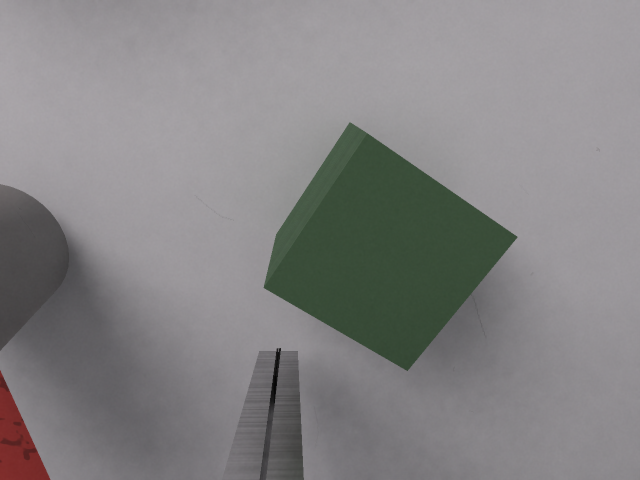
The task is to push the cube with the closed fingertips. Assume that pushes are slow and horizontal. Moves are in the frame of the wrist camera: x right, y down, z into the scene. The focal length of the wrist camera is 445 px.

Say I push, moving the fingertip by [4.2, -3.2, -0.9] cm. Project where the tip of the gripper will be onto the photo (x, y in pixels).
[409, 269]

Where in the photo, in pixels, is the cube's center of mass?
[376, 235]

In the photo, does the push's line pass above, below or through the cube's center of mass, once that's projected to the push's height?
Below it

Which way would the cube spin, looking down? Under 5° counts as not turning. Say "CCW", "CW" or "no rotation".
CCW

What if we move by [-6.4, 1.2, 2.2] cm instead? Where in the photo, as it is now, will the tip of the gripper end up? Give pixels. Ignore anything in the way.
[117, 378]

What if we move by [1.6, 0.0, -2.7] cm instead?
[328, 390]
